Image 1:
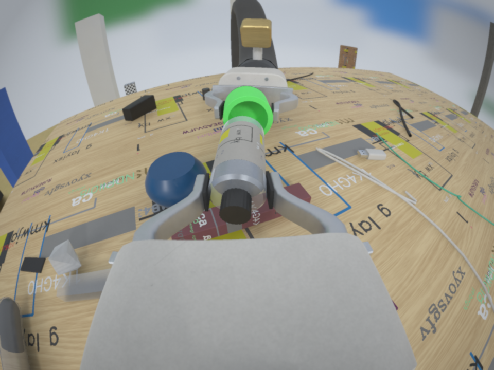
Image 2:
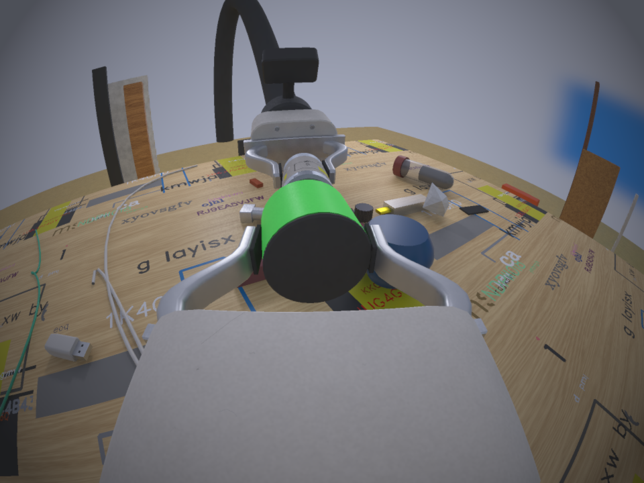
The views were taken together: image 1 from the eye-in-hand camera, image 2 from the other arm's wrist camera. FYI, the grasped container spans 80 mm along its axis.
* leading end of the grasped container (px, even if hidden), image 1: [242, 133]
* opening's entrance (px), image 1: [248, 119]
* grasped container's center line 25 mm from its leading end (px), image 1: [241, 151]
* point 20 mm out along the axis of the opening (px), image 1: [249, 129]
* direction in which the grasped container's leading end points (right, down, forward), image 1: [0.04, -0.71, 0.70]
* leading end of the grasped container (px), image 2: [308, 201]
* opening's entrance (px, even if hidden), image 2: [305, 221]
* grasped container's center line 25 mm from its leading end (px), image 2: [306, 188]
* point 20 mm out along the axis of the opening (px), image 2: [300, 204]
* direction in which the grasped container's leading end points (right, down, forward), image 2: [0.11, 0.49, -0.86]
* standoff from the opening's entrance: 2.46 cm
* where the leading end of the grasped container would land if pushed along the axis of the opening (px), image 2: [316, 222]
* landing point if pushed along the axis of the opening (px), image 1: [241, 120]
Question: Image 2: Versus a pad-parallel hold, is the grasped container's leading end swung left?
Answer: yes
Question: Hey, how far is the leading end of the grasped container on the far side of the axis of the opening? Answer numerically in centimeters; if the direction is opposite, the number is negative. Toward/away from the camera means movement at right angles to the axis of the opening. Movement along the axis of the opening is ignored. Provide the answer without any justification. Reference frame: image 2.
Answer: 0.27
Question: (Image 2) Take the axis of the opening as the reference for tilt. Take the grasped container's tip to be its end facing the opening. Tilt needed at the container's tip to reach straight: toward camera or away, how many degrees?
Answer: Away, 5°
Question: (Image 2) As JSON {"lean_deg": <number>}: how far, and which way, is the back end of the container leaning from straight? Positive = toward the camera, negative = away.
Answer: {"lean_deg": -5}
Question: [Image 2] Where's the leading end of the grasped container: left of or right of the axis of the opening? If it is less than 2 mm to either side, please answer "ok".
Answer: right
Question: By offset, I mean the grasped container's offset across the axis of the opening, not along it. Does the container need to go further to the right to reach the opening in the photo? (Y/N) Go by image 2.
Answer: N
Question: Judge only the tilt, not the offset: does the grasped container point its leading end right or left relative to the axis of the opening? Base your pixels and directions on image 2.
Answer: left
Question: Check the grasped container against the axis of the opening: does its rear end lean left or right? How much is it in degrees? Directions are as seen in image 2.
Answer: 4 degrees right
